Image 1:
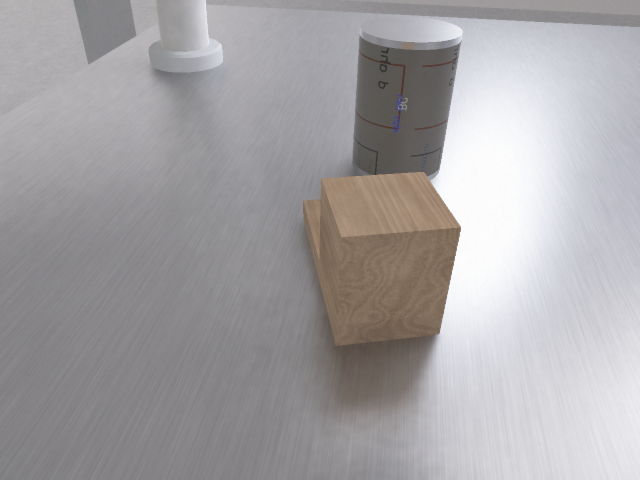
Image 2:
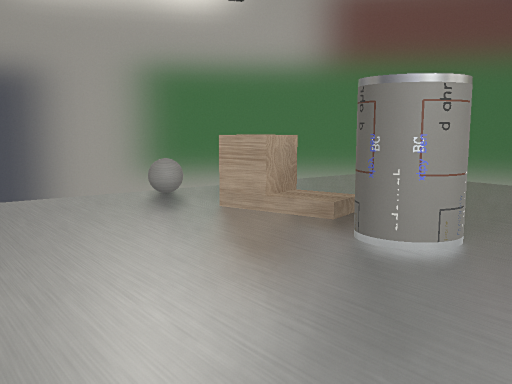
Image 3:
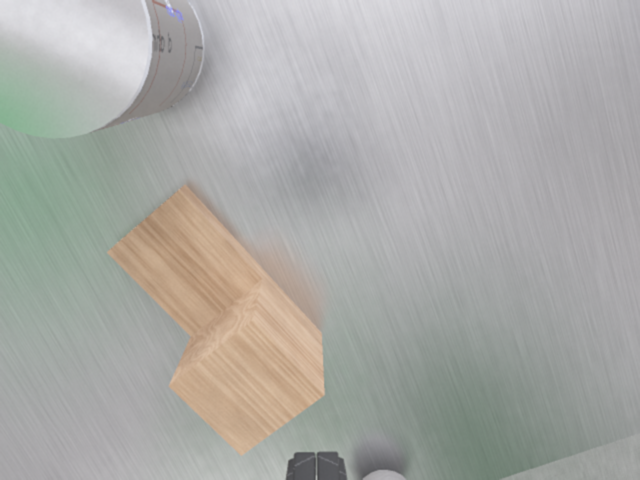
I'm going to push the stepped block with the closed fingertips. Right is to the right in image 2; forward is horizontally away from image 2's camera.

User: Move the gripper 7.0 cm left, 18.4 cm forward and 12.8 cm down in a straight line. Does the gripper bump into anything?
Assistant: No.
